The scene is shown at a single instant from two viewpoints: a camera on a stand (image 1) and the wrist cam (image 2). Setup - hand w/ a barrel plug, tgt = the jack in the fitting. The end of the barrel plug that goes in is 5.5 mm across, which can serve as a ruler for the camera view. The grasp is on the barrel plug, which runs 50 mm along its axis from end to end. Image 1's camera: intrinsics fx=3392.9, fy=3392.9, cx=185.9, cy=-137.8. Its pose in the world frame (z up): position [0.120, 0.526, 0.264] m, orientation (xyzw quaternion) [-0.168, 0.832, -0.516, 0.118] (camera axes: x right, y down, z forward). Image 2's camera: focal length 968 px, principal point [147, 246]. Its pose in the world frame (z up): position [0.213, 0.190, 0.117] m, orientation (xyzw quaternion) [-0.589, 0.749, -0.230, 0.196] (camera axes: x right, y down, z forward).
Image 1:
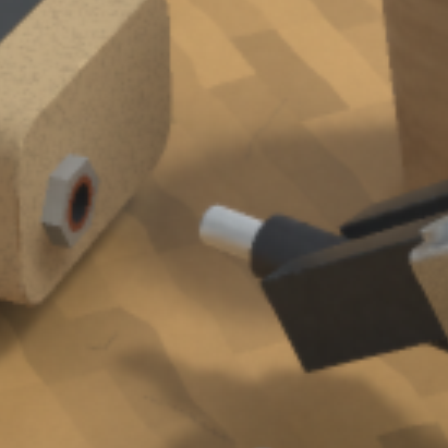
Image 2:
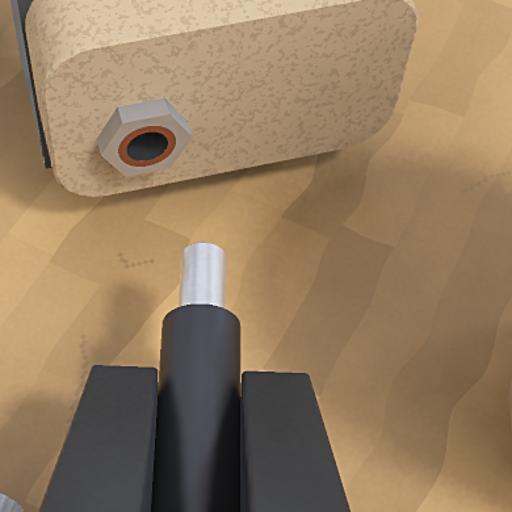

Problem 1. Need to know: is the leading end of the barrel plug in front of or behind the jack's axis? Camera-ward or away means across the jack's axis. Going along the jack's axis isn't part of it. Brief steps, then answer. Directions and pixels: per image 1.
Image 1: tip at [208, 222], jack at [79, 203]
Image 2: tip at [203, 251], jack at [147, 146]
Let g be the gap along the axis, d the offset away from image 1's camera, and s the offset downward in image 1
s ≈ -1.0 mm
In image 1 it looks 17.5 mm out along the axis: 0.92 g + 0.38 d = 17.5
In image 2 it looks 2.8 mm across the axis (right is positive): 0.71 d - 0.7 s = 2.8
Solving: g = 17.8 mm, d = 3.0 mm
=> behind

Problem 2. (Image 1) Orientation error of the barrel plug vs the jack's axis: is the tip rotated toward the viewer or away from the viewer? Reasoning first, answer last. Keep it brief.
If it were straight, the barrel plug would be seen about 70° from end-on
It's seen about 55° from end-on
Its rear end leans 70 - 55 = 15° toward the viewer, so its tip points away from the viewer
=> away

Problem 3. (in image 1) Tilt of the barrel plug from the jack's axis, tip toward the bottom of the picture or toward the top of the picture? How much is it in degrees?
7° up
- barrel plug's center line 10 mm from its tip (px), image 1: [265, 244]
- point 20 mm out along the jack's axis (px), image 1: [214, 232]
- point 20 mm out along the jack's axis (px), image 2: [184, 267]
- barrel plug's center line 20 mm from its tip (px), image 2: [199, 393]
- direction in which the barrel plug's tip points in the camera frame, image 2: [0.06, -0.79, 0.61]
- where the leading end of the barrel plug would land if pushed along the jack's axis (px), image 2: [168, 146]
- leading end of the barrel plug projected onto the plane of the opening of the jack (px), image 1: [89, 197]
